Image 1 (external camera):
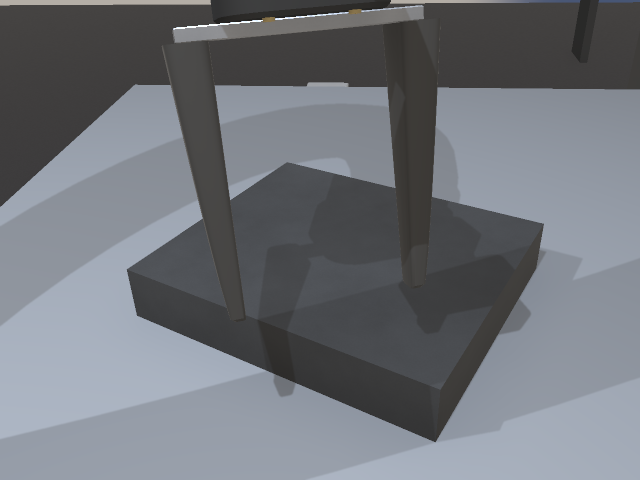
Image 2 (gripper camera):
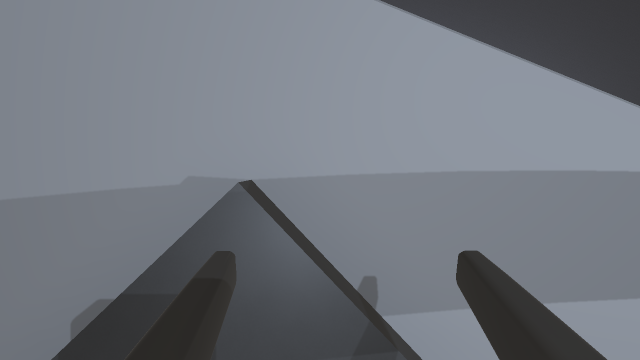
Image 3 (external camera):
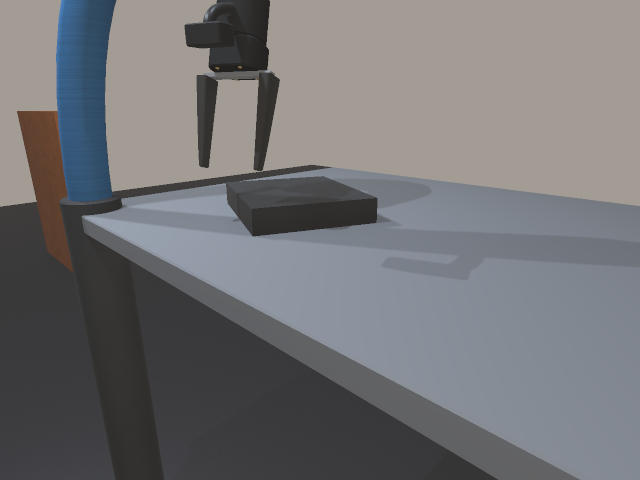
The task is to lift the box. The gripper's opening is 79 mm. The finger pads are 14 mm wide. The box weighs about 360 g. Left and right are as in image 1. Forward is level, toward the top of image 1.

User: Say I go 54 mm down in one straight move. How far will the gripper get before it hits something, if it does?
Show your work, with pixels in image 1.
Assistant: Path of the gripper's tip: (328, 299) to (330, 384)
Height above the table: 81 mm to 27 mm
After 44 mm, a finger hits the box at (406, 347).
Answer: About 44 mm
